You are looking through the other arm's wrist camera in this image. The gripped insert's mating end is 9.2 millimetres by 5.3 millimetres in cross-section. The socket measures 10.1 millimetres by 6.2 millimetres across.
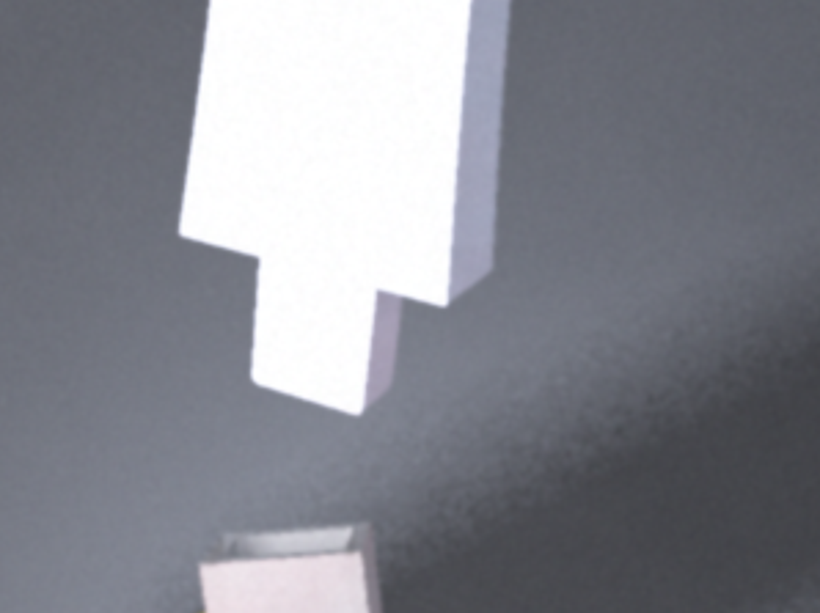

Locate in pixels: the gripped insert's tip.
[321, 386]
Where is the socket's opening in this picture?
[288, 543]
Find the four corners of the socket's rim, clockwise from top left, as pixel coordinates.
[235, 537], [352, 527], [344, 548], [220, 558]
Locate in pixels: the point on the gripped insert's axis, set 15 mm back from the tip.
[340, 194]
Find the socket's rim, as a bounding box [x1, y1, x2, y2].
[220, 527, 352, 558]
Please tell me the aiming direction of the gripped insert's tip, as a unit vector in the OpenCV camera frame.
[-0.08, 0.85, 0.52]
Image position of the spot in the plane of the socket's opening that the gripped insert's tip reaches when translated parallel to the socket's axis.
[341, 550]
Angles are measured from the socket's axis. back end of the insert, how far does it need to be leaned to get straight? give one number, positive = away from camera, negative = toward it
+17.2°
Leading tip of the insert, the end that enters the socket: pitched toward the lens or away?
Away
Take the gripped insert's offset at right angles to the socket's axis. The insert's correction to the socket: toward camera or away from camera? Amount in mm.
Away from camera, 4 mm.
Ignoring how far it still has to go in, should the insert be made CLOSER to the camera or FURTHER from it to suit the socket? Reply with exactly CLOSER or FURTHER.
FURTHER
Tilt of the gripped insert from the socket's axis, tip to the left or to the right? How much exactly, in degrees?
11.1° left
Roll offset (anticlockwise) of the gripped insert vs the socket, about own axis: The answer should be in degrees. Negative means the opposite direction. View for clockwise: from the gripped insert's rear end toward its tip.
-20.7
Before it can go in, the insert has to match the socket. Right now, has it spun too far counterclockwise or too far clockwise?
clockwise
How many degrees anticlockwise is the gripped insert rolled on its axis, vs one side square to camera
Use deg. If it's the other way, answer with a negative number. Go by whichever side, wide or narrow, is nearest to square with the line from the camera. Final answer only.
-25.4
